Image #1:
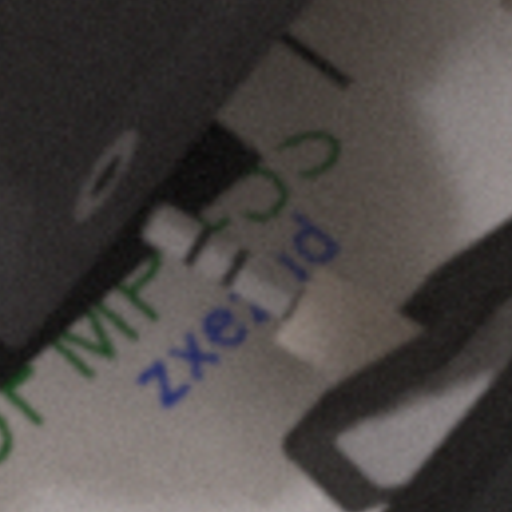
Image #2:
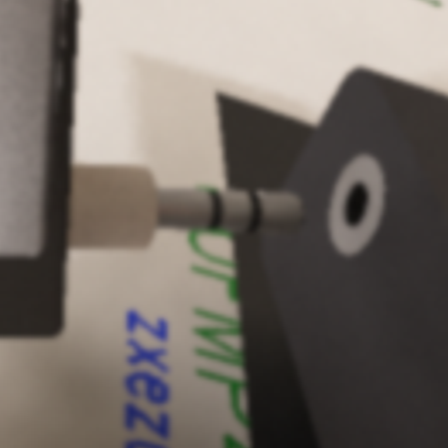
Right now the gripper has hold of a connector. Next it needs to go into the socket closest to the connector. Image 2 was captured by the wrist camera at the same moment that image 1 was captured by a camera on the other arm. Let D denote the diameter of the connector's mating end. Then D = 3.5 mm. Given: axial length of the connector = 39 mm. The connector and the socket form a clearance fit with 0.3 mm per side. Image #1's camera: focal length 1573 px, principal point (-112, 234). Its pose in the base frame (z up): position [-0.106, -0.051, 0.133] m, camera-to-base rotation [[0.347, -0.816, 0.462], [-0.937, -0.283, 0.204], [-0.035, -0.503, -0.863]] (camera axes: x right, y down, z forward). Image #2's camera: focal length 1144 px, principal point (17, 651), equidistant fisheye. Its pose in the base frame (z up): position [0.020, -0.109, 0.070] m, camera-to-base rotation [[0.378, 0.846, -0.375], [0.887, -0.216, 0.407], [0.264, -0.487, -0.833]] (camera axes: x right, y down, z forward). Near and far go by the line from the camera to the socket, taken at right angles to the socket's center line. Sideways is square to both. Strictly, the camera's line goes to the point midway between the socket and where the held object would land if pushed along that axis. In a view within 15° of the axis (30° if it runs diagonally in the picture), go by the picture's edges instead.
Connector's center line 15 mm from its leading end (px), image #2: (131, 207)
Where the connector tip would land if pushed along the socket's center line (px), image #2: (344, 226)
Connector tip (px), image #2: (298, 214)
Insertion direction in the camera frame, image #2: [0.96, 0.06, 0.27]
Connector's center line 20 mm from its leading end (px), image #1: (362, 342)
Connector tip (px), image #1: (149, 218)
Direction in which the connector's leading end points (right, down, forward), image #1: [-0.84, -0.51, 0.19]
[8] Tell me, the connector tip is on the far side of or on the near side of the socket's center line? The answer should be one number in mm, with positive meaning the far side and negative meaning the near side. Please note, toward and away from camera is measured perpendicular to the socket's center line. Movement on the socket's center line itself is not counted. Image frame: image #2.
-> +1.2
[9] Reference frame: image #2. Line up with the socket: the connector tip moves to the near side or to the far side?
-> Near side
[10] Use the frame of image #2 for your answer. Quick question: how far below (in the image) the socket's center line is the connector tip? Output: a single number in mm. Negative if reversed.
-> +2.1
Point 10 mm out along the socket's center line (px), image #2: (252, 178)
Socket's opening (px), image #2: (356, 204)
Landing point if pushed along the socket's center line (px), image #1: (104, 189)
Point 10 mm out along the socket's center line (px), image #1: (206, 238)
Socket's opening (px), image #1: (105, 175)
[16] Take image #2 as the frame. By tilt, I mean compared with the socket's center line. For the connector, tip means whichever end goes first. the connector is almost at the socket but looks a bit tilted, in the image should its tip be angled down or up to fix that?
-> its tip should be angled down.
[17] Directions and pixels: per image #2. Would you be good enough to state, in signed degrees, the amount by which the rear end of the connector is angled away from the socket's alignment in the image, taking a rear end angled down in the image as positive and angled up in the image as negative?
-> +9°
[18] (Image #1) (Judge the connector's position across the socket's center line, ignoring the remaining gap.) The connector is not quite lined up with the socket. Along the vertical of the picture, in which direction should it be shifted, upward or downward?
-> Upward
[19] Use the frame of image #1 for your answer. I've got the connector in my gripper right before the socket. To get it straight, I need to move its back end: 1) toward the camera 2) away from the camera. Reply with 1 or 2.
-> 1
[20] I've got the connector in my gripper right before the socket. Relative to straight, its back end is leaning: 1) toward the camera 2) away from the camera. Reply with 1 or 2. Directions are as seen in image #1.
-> 2
